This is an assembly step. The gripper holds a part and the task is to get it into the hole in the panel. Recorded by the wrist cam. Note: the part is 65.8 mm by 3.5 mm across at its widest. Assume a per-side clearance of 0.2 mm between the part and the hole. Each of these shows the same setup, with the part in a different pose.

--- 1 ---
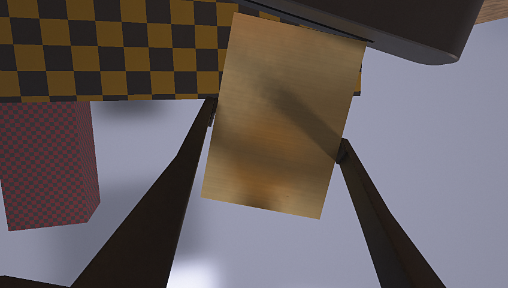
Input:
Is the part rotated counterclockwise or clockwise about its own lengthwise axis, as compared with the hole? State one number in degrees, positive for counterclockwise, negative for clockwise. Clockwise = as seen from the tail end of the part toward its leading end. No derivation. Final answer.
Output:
-3.4
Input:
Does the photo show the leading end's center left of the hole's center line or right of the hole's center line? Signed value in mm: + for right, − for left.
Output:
-2.3
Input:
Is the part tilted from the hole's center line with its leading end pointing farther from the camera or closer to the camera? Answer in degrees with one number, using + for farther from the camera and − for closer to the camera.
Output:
-1.4
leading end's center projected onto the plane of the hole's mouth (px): [303, 19]
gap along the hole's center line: 3.5 mm

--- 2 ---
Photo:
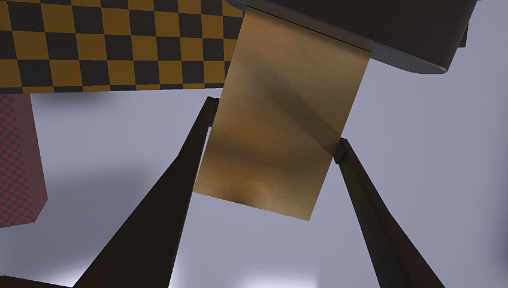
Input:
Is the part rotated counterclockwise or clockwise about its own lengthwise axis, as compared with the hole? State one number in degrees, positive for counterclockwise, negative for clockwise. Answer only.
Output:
0.0
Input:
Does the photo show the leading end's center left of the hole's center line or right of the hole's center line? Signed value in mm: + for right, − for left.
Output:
0.0
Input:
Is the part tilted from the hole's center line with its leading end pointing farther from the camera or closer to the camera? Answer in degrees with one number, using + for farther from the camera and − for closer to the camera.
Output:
0.0
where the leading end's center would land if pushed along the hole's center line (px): [311, 30]
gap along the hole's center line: 0.1 mm

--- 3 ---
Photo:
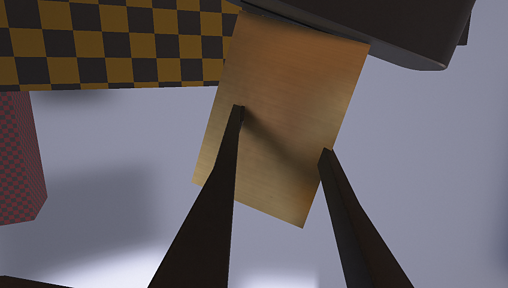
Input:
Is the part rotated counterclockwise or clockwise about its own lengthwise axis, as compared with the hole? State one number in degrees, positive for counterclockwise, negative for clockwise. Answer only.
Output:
23.4
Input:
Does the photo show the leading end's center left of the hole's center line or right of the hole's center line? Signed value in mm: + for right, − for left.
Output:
-1.9
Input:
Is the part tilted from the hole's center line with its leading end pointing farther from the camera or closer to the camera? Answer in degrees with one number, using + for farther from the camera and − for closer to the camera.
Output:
-1.0
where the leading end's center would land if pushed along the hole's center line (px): [303, 25]
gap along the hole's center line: 0.8 mm

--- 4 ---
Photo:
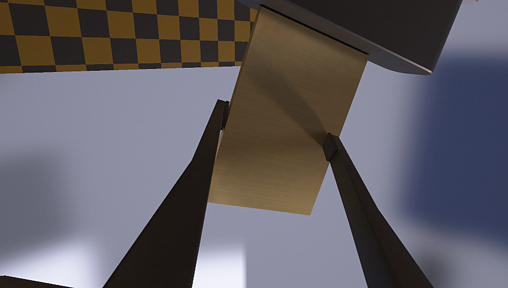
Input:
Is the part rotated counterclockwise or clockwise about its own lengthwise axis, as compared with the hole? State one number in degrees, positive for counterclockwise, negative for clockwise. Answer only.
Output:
0.0
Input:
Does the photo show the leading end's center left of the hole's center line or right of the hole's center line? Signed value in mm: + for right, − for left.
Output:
0.0
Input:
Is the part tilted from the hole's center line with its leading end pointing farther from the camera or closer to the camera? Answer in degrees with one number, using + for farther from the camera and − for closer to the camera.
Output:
0.0
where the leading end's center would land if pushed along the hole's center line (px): [319, 31]
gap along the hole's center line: 0.8 mm

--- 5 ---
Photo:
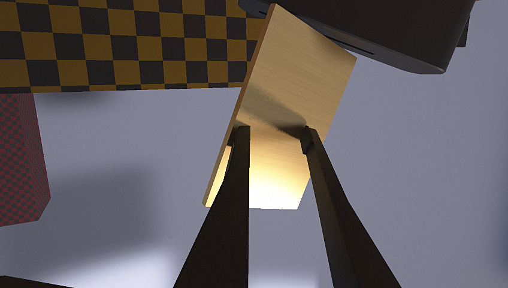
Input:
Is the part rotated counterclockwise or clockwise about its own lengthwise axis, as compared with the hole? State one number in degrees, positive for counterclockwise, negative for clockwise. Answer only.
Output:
-30.8
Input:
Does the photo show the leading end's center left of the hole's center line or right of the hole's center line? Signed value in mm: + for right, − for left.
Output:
0.8
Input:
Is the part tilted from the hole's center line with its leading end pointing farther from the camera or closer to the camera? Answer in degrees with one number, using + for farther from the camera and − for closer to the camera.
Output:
1.6
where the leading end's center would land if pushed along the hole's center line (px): [321, 29]
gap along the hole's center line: 2.1 mm
